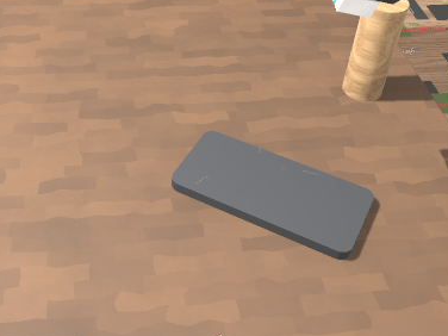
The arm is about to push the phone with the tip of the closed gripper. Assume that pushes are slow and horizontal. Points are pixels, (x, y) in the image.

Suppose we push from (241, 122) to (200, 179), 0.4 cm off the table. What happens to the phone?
It slides, and turns counterclockwise by about 40° (seen from above).
